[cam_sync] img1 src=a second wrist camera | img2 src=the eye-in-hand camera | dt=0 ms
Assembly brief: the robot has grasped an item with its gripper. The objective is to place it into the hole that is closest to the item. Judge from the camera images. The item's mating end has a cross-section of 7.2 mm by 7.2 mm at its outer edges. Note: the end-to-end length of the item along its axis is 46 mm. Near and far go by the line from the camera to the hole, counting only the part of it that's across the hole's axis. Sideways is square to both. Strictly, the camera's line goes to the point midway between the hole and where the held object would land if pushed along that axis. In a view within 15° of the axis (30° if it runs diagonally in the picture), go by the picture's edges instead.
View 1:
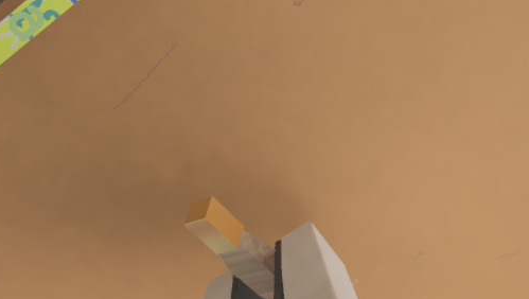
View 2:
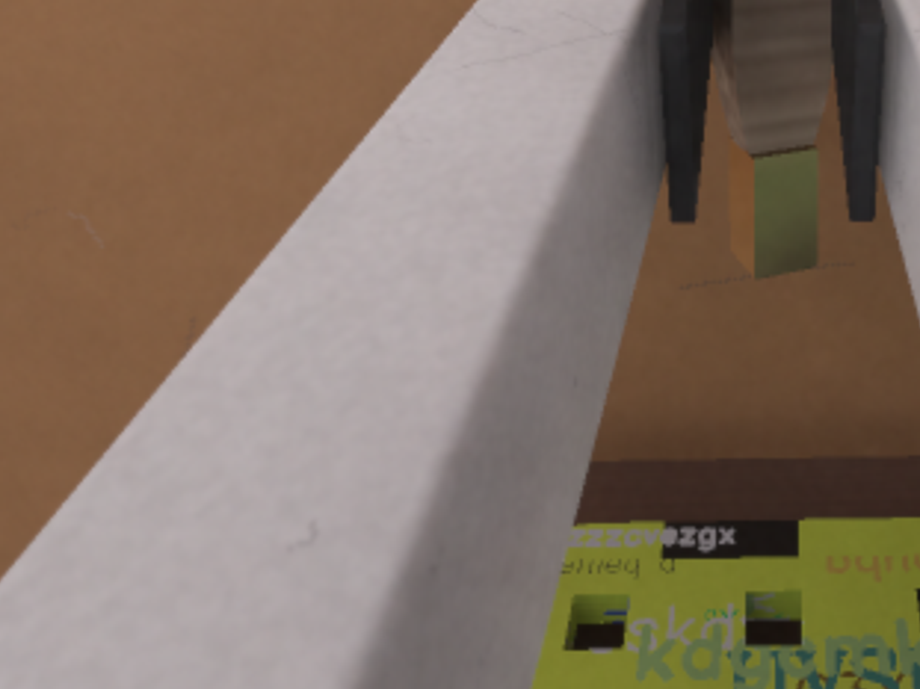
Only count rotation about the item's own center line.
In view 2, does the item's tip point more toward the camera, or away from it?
away

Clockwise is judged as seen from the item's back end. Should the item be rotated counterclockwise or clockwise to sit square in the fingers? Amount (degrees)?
clockwise, 23°
